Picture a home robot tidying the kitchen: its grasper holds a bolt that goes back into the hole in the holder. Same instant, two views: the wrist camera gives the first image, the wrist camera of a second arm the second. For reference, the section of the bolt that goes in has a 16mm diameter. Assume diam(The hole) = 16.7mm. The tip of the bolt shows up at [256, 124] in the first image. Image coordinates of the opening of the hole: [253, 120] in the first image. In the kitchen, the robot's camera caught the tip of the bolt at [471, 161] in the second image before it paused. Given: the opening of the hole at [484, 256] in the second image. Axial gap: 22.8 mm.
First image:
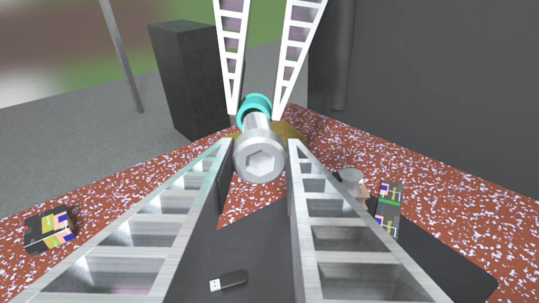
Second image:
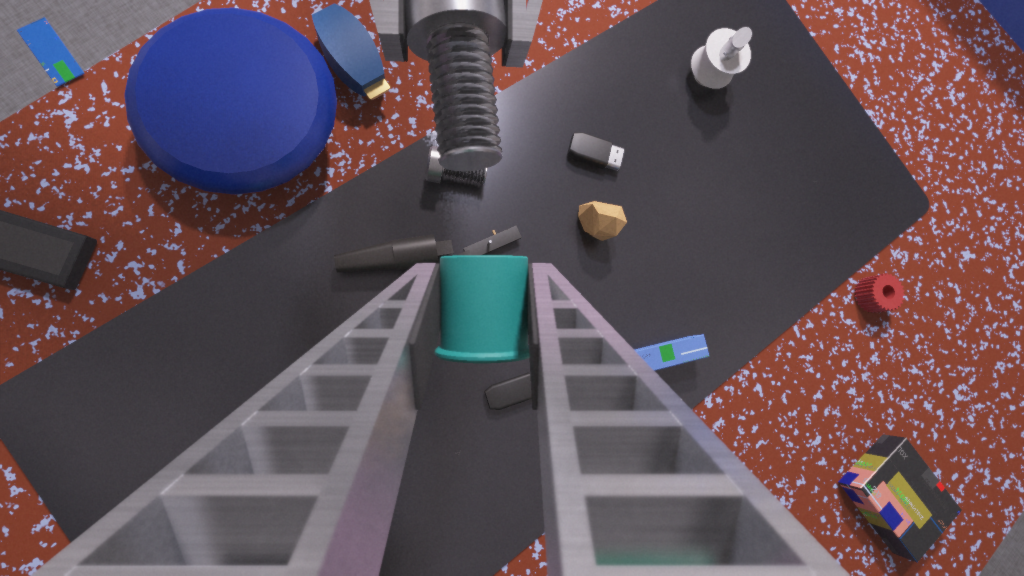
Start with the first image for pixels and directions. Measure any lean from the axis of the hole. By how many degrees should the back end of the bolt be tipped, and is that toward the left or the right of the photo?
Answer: 7°, toward the left.

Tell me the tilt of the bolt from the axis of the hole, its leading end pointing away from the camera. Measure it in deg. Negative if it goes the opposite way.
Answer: -6

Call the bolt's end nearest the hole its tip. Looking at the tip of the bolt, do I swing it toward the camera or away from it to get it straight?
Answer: Away

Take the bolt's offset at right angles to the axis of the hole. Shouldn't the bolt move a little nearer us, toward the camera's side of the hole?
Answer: No
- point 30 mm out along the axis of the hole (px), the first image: [249, 136]
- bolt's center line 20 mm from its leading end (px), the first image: [257, 140]
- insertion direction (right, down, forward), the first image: [0.02, -0.40, 0.92]
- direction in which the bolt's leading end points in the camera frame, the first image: [-0.08, -0.51, 0.86]
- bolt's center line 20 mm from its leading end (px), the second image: [462, 82]
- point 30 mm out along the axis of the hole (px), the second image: [484, 136]
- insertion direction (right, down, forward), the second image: [0.00, 1.00, 0.02]
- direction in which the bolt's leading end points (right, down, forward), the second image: [0.11, 0.99, -0.09]
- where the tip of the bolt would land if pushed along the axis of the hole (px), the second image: [471, 256]
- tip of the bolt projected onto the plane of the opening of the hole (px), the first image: [258, 113]

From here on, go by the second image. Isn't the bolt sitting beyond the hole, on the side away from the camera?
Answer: No

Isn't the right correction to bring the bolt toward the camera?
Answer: No

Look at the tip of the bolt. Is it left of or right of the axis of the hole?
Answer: left

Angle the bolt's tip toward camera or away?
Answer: away
